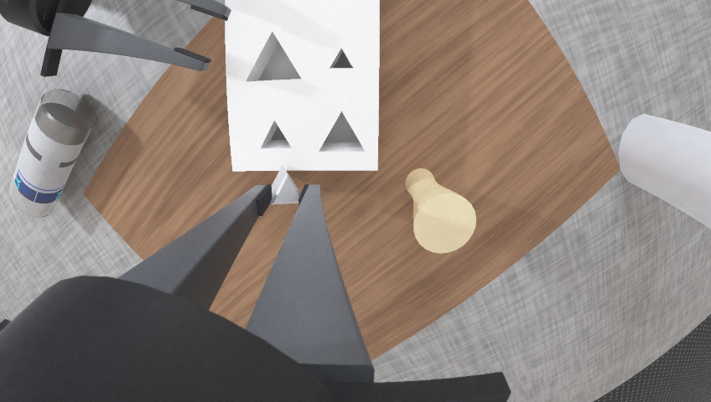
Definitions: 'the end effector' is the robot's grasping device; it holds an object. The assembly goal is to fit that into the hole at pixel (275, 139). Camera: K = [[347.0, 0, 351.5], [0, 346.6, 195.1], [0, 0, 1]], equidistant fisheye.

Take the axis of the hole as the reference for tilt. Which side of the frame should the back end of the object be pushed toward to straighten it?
Left

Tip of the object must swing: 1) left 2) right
2

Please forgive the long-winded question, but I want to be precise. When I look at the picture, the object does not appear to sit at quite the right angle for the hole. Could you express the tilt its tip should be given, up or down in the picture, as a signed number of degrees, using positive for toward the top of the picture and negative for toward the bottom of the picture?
+11°

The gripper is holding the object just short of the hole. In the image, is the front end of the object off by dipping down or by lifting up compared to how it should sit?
down

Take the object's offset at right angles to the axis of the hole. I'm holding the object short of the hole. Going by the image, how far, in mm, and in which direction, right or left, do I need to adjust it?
4.2 mm, left

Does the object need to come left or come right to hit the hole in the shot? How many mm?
Left, 4.2 mm

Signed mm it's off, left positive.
-4.2 mm

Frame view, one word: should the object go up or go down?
up
